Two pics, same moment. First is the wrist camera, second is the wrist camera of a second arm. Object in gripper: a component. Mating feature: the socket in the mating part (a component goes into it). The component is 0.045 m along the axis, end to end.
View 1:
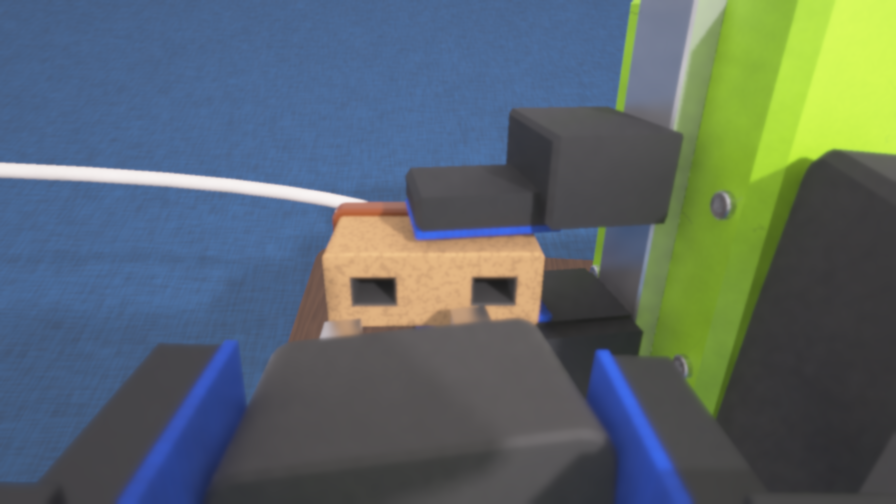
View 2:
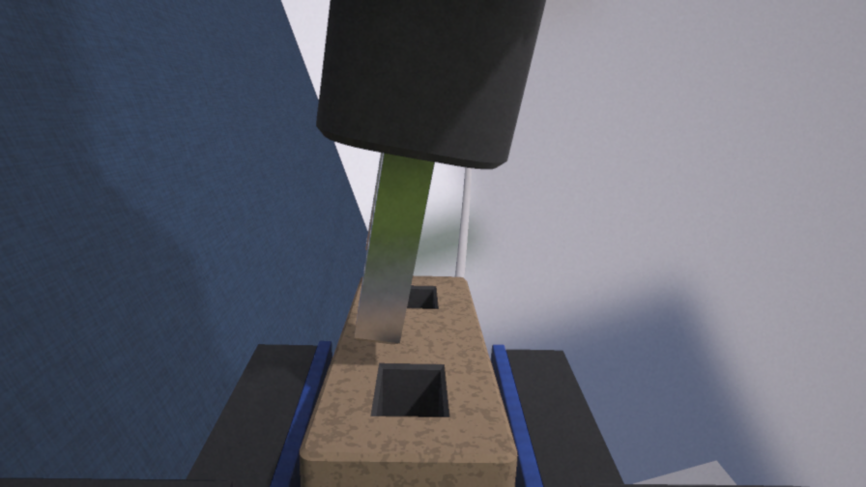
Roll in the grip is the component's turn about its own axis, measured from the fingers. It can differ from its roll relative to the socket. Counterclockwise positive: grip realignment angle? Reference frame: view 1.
-7°
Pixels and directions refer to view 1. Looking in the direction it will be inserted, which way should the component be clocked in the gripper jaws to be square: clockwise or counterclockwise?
Clockwise
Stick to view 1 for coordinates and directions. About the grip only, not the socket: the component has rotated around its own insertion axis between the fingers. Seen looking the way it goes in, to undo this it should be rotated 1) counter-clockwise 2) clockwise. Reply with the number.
2
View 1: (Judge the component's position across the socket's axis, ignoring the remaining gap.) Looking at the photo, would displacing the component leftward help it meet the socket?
No
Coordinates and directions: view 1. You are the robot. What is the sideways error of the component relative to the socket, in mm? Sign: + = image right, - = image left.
-5 mm
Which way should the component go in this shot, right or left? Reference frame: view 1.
It should go right.
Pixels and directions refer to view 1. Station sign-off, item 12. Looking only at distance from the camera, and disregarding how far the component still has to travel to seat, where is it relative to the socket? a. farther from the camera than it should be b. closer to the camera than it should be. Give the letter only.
a
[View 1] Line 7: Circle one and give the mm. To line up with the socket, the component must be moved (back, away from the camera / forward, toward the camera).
Forward, toward the camera, 4 mm
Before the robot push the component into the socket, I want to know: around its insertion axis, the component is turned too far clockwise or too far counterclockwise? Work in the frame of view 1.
Too far counterclockwise
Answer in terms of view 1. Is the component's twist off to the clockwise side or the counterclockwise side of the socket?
counterclockwise
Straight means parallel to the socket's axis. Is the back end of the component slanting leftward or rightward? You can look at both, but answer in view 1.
It slants rightward.
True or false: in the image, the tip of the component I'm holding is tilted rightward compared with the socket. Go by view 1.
False
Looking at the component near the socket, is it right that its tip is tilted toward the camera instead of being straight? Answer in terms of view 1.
No
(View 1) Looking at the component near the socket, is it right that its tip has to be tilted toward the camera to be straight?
Yes
